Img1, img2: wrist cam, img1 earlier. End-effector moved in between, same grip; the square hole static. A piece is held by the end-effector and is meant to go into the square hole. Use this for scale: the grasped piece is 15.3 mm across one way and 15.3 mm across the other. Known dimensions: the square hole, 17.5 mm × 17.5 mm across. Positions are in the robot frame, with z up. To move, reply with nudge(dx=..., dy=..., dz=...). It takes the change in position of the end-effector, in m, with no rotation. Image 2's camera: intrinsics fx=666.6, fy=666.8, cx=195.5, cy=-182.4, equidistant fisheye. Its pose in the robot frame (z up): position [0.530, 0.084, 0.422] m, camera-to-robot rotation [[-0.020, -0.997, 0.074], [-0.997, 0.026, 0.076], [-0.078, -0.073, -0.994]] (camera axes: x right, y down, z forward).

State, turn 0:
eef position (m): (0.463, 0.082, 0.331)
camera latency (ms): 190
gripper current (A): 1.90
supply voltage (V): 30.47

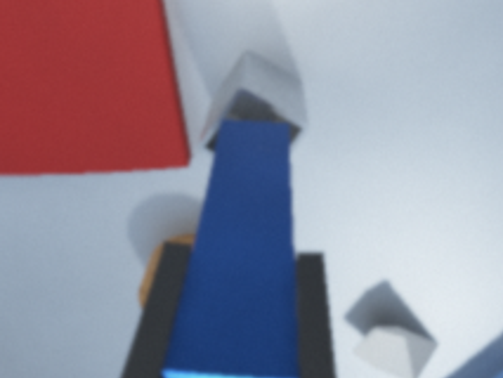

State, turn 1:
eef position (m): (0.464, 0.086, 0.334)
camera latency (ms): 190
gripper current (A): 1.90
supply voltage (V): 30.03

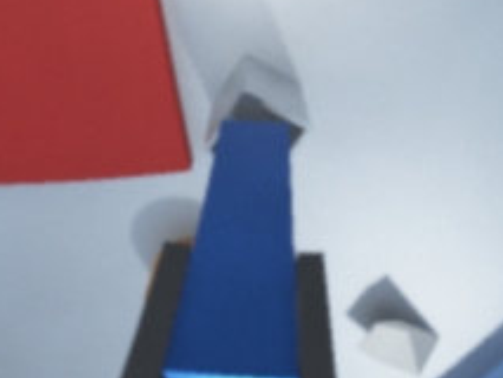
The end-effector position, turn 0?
(0.463, 0.082, 0.331)
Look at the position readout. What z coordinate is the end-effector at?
0.334
